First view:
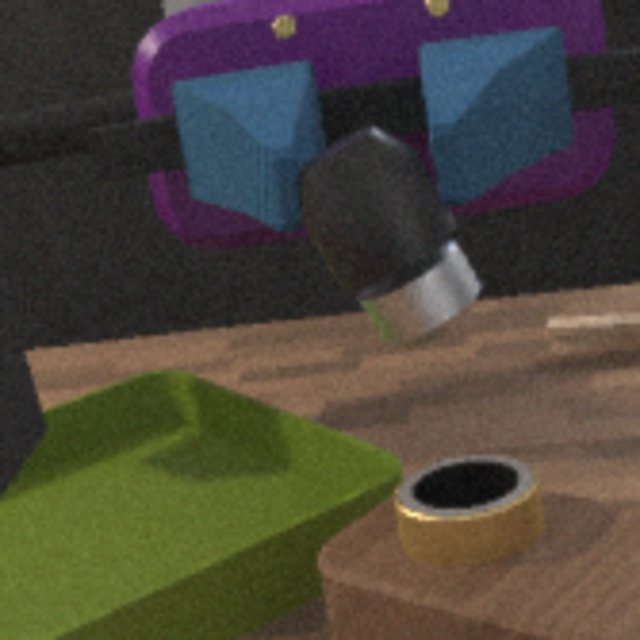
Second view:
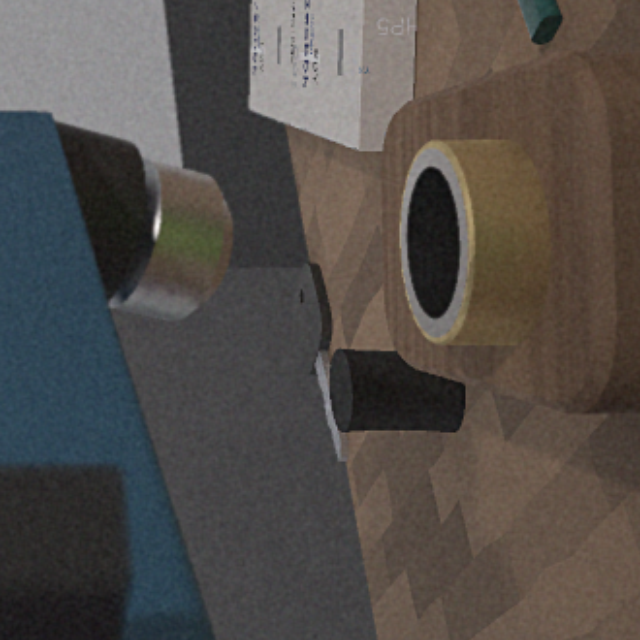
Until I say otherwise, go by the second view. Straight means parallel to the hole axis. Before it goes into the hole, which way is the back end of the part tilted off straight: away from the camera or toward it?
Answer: The back end is tilted 17° toward the camera.
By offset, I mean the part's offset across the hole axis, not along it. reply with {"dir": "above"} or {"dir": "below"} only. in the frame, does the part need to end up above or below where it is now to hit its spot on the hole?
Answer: {"dir": "above"}
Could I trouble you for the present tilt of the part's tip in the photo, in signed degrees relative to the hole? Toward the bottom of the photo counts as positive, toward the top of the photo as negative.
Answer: +13°
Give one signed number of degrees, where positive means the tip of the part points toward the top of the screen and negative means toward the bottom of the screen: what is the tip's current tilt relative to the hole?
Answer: -13
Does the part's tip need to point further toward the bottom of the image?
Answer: No
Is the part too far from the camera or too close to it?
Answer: Too close to the camera, by 1.4 mm.
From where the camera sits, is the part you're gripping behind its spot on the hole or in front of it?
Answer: In front
